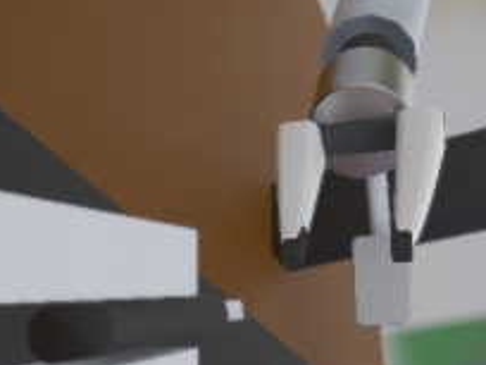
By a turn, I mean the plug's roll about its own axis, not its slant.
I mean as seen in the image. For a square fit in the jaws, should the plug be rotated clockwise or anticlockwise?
Clockwise
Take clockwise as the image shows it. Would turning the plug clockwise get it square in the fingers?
Yes
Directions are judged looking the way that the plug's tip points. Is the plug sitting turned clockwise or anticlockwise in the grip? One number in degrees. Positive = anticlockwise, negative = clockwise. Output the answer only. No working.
11.0
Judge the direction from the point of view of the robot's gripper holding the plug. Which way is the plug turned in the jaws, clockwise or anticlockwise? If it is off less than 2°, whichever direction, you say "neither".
Anticlockwise
